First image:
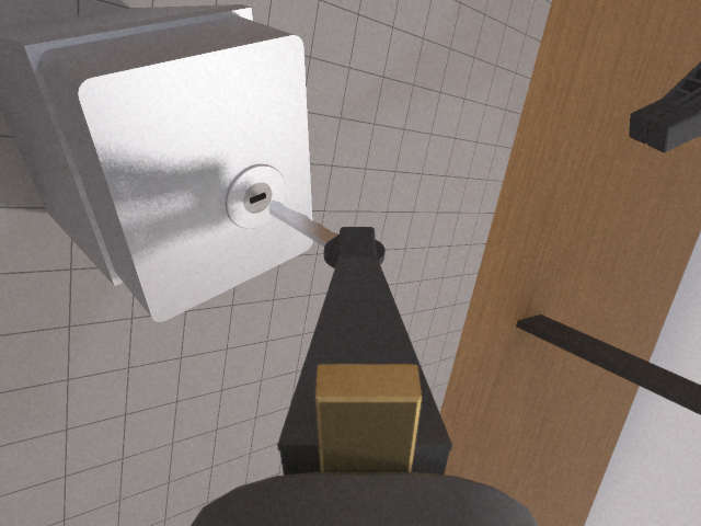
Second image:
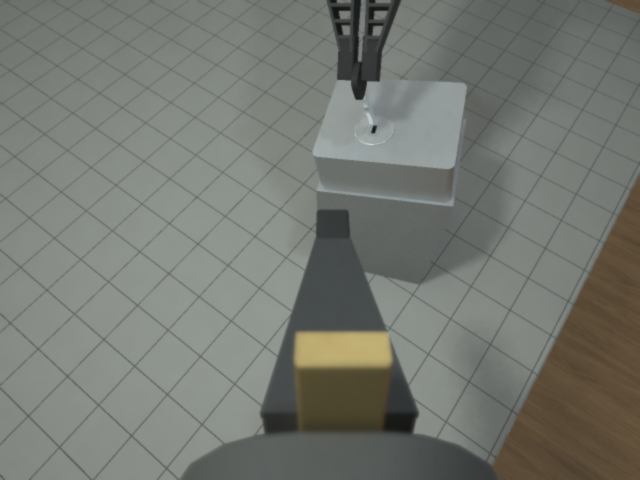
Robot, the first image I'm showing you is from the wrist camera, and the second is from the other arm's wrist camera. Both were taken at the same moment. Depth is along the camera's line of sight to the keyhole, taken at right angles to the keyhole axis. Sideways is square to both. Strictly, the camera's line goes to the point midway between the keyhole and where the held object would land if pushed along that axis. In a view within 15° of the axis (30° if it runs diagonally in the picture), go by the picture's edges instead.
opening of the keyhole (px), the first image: (257, 198)
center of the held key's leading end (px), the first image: (270, 203)
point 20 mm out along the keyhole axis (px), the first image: (288, 219)
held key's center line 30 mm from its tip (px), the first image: (329, 238)
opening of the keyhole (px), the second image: (374, 129)
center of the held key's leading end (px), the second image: (372, 123)
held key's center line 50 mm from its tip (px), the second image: (356, 70)
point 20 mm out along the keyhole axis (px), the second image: (371, 106)
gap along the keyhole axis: 6.6 mm
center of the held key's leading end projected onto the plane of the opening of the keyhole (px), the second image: (373, 131)
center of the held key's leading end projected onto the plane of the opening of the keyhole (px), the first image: (261, 197)

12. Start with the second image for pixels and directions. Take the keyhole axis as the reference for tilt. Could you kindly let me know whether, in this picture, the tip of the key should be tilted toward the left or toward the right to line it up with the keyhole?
The tip should be tilted toward the left.

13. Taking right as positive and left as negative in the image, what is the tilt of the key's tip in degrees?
7.0°

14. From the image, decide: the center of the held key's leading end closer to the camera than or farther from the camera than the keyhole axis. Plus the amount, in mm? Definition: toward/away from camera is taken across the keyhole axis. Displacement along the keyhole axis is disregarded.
closer, 1.4 mm

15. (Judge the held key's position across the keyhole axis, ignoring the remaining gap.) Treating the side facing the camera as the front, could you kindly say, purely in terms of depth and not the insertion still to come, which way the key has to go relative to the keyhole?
Toward the back

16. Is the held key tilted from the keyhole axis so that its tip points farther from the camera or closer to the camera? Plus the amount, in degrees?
farther, 7.4°

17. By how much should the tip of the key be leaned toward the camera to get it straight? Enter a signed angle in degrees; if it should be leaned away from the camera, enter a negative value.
7.4°
